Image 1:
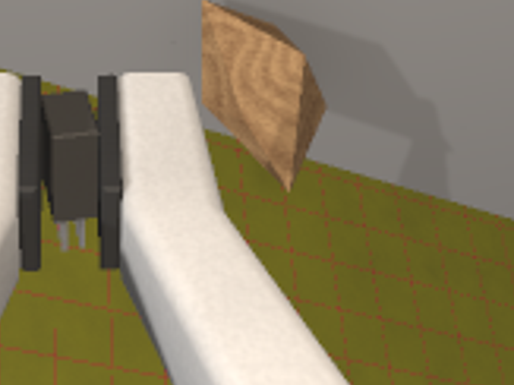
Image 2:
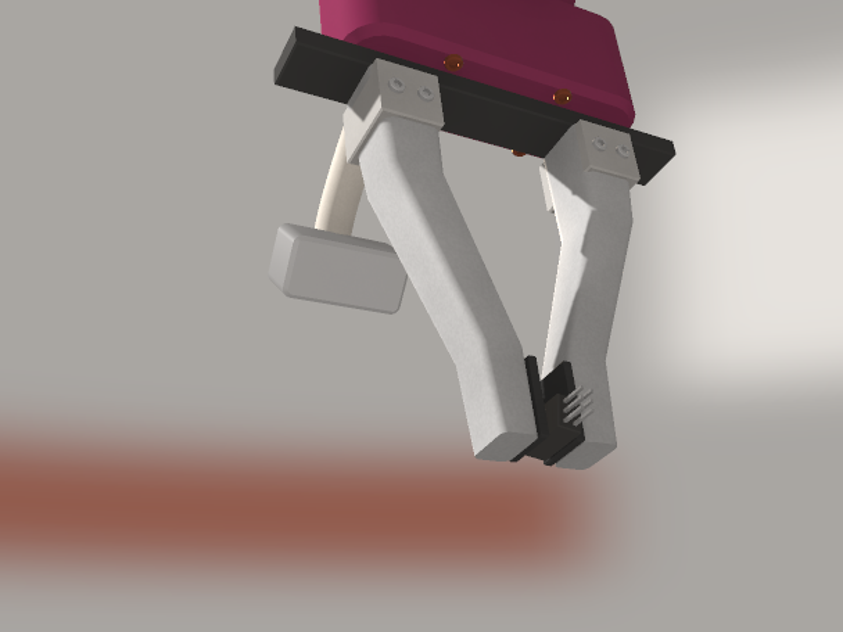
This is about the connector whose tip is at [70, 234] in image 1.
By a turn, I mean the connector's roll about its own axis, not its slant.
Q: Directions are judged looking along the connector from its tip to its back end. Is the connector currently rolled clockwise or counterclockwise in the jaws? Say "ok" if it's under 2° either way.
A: clockwise
